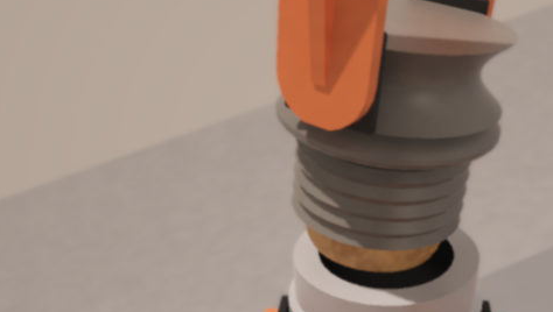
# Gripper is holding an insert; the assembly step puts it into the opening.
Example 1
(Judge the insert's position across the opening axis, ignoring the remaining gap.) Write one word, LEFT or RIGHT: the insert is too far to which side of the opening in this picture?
LEFT

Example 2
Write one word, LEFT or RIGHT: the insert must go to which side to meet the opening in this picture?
RIGHT

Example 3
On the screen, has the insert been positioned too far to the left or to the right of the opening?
It has been positioned too far to the left.

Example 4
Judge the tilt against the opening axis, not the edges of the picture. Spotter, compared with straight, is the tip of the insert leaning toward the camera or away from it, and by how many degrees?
Away from the camera, 1.9°

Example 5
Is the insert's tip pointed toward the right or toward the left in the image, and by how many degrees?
Toward the left, 5.9°

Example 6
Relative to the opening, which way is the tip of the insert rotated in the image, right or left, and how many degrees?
Left, 5.9 degrees

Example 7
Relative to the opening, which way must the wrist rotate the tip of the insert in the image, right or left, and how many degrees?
Right, 5.9 degrees

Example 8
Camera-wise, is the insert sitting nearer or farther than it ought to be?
farther

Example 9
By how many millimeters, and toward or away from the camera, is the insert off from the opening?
2 mm away from the camera.
